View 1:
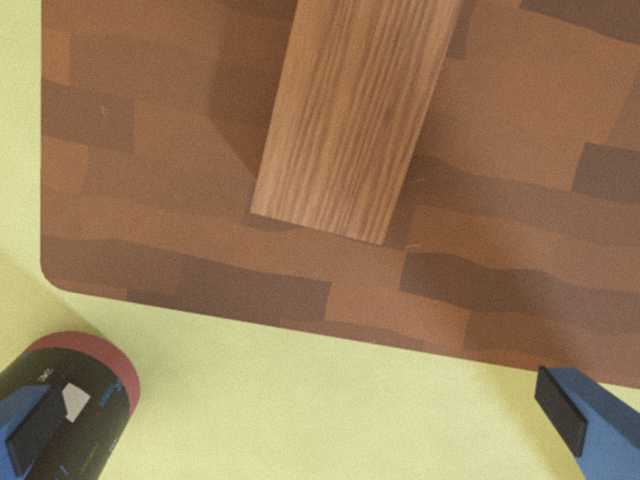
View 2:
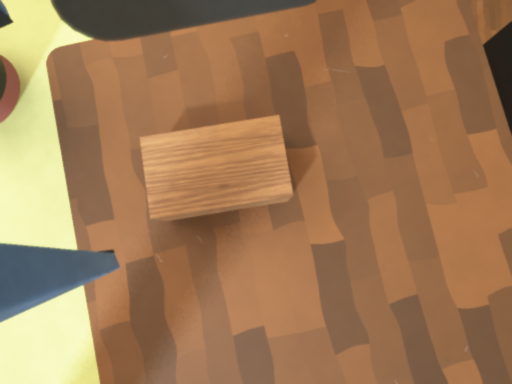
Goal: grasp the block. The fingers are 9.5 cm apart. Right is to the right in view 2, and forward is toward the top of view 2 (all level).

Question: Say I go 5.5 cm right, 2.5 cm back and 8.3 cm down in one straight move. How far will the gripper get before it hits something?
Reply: All the way
